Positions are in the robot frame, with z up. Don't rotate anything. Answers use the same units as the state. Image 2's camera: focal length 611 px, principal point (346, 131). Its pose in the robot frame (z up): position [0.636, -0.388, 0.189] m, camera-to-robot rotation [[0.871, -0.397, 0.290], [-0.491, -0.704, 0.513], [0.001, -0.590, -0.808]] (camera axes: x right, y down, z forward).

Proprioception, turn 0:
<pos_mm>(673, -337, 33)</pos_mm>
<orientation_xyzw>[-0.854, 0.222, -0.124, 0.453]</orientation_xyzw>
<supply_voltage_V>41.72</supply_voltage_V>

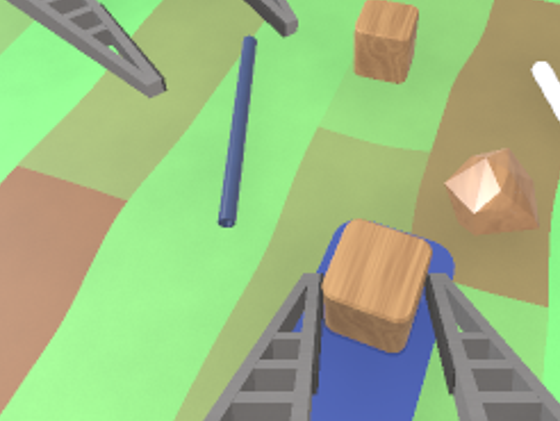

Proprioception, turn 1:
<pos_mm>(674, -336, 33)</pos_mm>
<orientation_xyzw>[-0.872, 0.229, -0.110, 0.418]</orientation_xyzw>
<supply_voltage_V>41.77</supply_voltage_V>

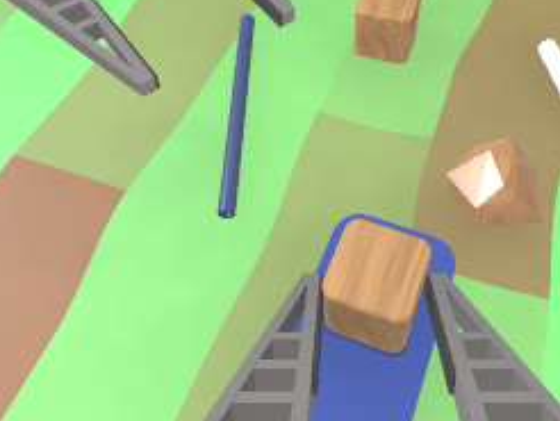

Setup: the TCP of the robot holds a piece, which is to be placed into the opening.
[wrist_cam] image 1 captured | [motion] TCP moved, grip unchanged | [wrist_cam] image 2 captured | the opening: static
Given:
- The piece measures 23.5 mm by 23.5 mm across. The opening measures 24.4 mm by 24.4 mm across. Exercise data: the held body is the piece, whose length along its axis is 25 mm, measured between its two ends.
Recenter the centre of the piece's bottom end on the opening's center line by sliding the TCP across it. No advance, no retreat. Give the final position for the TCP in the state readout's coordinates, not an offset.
(674, -336, 33)

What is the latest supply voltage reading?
41.77 V
